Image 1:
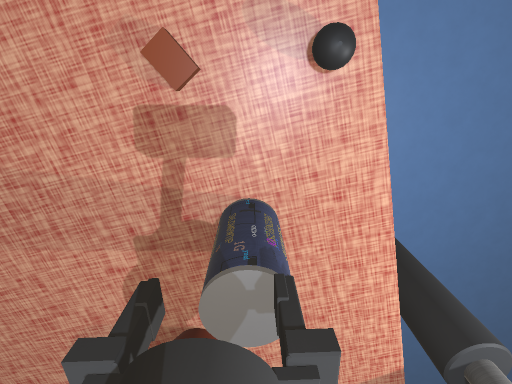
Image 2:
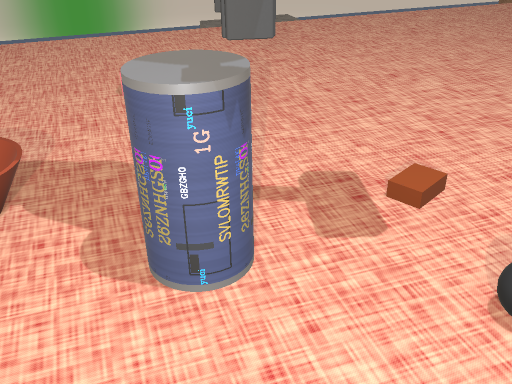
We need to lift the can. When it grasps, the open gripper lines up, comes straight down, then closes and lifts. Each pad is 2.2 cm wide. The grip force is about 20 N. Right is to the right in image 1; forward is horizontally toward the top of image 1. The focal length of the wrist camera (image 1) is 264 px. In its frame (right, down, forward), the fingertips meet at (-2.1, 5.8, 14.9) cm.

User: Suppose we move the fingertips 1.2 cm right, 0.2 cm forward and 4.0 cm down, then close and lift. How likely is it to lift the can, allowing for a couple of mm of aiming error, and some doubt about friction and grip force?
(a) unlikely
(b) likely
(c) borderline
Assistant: a

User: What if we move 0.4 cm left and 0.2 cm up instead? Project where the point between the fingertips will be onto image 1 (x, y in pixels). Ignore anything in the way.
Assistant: (211, 296)

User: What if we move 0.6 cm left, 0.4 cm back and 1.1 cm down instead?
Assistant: (210, 285)

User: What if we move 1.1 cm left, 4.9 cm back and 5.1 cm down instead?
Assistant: (215, 297)

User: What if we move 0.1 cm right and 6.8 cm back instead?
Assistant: (225, 376)

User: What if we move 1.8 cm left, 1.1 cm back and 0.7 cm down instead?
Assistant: (190, 301)

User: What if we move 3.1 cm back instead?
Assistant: (220, 334)

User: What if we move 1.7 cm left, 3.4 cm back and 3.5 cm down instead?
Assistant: (203, 297)

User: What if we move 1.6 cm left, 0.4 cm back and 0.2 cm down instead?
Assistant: (192, 297)
